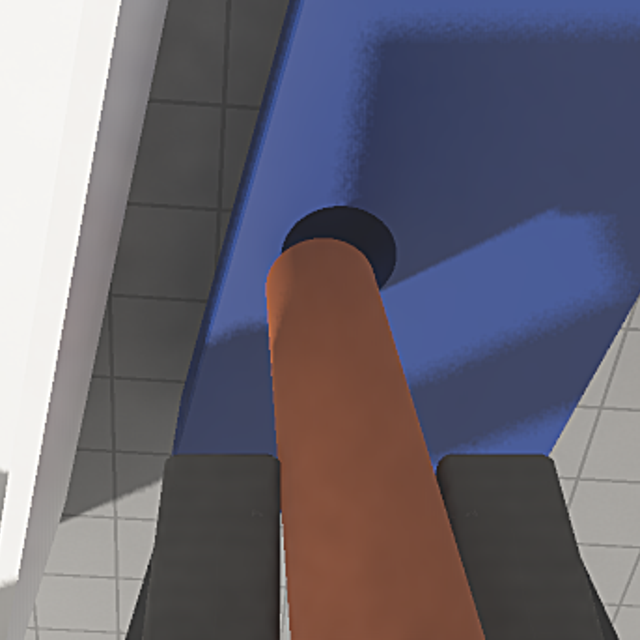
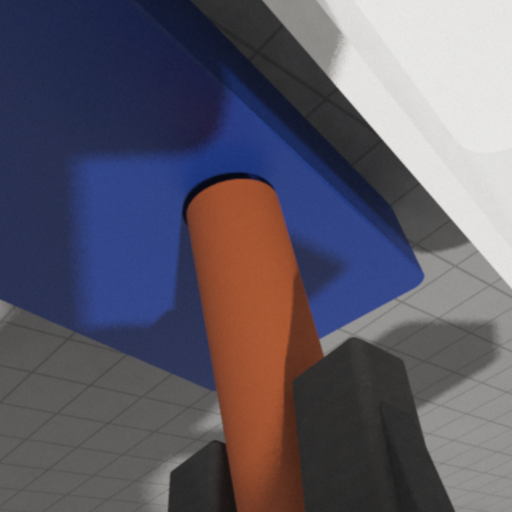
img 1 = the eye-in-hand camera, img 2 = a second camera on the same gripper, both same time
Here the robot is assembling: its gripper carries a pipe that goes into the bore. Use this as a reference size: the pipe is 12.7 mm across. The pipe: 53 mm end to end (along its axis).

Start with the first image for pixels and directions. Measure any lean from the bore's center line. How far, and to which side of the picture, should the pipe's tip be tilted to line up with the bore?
4° to the right

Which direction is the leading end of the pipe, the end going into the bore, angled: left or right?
left

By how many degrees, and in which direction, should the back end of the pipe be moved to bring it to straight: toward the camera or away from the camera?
2°, away from the camera

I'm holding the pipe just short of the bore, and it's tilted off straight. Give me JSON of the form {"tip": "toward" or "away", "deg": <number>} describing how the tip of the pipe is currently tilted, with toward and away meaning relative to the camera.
{"tip": "away", "deg": 2}

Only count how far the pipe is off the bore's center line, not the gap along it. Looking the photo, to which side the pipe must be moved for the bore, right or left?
Right

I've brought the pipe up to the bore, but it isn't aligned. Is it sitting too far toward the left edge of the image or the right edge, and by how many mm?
The left edge, 2.4 mm

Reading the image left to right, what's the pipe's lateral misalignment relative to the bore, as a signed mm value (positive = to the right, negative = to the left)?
-2.4 mm

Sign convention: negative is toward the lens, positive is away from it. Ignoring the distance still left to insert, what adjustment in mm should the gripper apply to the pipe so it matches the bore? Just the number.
-1.8
